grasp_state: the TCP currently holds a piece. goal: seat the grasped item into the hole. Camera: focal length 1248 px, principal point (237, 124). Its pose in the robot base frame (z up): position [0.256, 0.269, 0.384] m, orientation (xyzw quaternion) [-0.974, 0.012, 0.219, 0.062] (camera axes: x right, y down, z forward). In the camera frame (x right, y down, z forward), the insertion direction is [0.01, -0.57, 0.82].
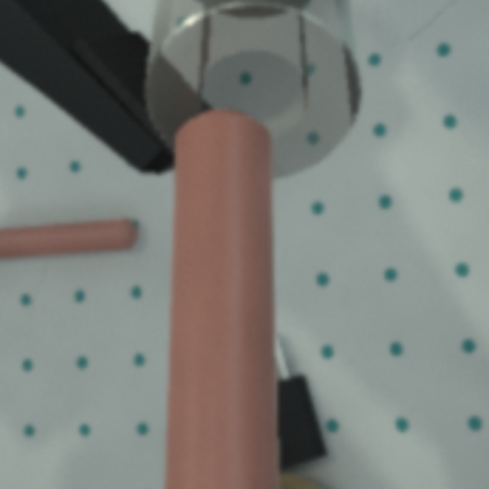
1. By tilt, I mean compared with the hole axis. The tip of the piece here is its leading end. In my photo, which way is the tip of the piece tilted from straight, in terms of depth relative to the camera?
Toward the camera

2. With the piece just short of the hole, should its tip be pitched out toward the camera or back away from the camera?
Back away from the camera
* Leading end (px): (223, 126)
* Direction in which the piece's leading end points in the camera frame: [0.00, -0.83, 0.56]
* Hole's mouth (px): (253, 97)
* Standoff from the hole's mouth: 1.5 mm

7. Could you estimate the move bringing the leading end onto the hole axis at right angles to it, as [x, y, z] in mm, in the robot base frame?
[4.1, 2.4, 0.5]
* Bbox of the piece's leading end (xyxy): [192, 109, 254, 143]
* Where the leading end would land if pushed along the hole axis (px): (224, 119)
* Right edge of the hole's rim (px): (308, 98)

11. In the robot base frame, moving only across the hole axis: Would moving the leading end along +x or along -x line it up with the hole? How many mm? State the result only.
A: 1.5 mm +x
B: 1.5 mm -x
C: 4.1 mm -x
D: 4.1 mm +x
D

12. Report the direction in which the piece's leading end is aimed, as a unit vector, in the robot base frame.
[-0.19, 0.89, -0.40]

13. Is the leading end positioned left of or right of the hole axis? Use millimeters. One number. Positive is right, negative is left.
-3.4

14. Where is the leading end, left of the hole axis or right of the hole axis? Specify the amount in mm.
3.4 mm left

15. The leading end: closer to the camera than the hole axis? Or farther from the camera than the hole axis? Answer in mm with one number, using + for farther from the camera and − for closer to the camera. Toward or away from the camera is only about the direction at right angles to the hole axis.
3.2
